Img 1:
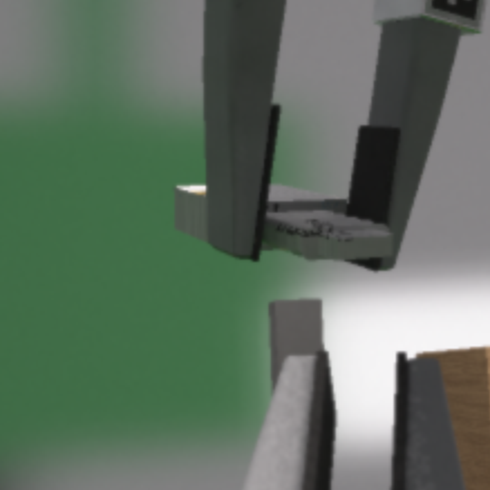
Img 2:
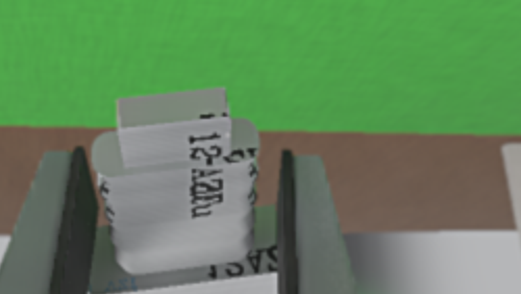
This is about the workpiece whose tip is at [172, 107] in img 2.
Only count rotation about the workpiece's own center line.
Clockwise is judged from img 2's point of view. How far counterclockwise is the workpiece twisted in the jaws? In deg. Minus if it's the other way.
9
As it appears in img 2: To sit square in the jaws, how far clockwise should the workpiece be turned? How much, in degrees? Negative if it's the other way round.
9
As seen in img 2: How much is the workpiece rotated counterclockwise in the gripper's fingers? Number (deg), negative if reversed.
9
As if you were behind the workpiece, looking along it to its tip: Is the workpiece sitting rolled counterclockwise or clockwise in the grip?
clockwise
